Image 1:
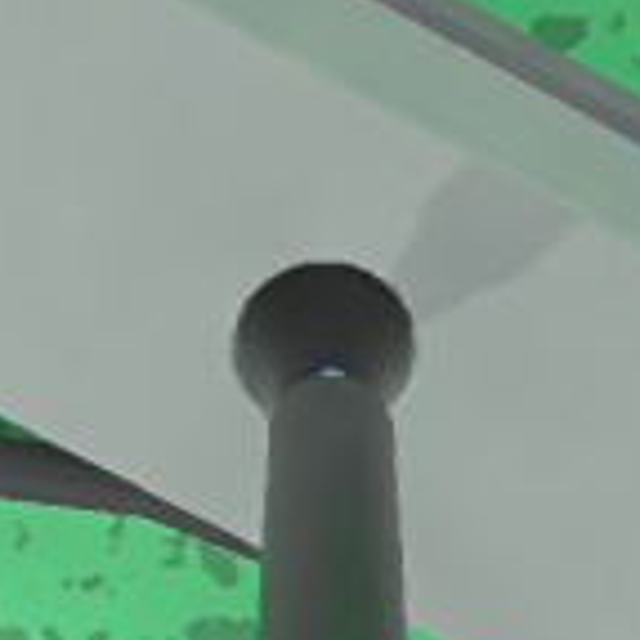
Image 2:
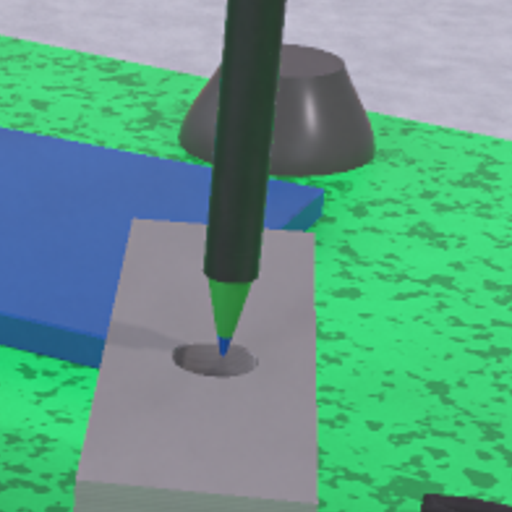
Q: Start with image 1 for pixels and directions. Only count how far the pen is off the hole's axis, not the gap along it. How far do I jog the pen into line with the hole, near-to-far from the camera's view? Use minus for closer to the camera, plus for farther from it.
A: -1.6 mm
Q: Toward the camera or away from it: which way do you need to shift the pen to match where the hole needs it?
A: Toward
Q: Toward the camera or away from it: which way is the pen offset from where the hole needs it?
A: Away
